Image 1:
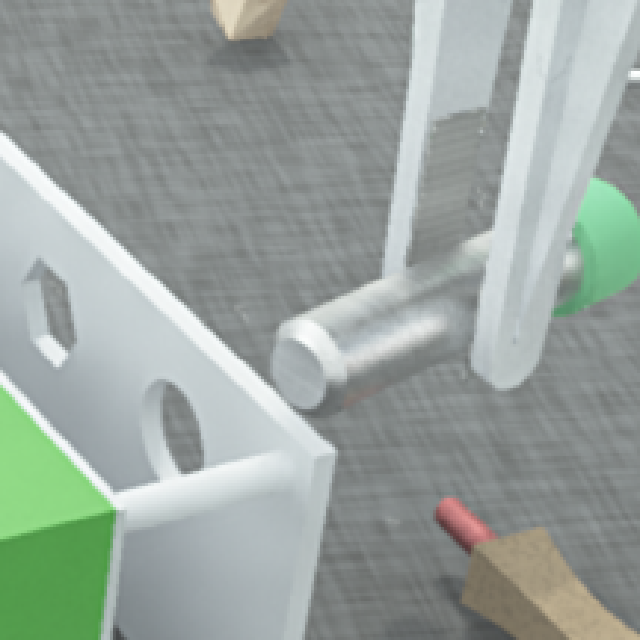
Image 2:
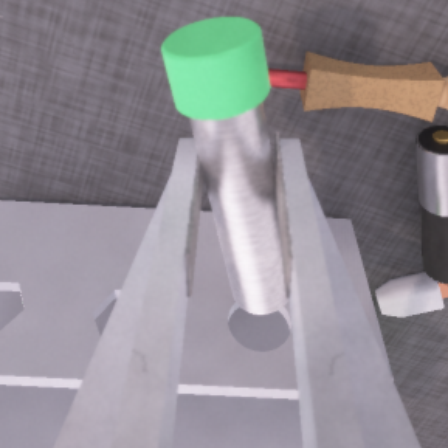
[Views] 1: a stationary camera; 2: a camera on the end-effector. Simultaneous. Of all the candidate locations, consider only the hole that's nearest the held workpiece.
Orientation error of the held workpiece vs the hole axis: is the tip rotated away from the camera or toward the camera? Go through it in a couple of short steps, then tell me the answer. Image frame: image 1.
Tip at [297, 373]
50 mm back along its center line: [535, 263]
If it were straight, that would be at [592, 299]
The difference has a component of 39.2 px away from the camera
At about 4.34 px/mm, that's 39.2 / 4.34 = 9.0 mm
Its back end leans asin(9.0 / 50) = 10° that way, so its tip points toward the camera
Answer: toward

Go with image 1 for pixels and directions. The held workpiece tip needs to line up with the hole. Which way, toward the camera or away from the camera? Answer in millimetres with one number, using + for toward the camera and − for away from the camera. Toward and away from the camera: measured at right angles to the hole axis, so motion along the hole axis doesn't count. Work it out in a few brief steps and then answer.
Image 1: tip at [297, 373], hole at [192, 432]
Image 2: tip at [264, 292], hole at [259, 321]
Let g be the gap along the axis, d the offset away from image 1's camera, and s the offset downward in image 1
s ≈ -4.1 mm
In image 1 it looks 15.6 mm out along the axis: 0.87 g - 0.49 d = 15.6
In image 2 it looks 0.4 mm across the axis (right is positive): -0.85 d + 0.53 s = 0.4
Solving: g = 16.2 mm, d = -3.0 mm
Answer: -3.0

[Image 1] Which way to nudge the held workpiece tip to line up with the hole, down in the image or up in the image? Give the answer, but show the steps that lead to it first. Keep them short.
Tip at [297, 373], hole at [192, 432]
Gap along the axis ≈ 16.3 mm
Pushed straight in, it lands at [195, 399]
Its miss has a component of 31.2 px up in the image
Scale that way ≈ 7.53 px/mm
Offset = 31.2 / 7.53 = 4.1 mm
Answer: down

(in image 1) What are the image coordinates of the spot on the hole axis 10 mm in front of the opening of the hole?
[255, 416]

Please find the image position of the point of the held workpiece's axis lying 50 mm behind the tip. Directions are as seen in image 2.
[225, 104]

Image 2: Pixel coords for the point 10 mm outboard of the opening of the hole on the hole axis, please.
[262, 293]

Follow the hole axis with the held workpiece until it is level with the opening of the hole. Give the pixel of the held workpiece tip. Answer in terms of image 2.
[258, 340]

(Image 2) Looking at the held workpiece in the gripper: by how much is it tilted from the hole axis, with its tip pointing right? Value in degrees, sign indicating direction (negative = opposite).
+13

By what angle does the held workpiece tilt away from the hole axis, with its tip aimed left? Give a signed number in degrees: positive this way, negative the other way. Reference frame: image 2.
-13
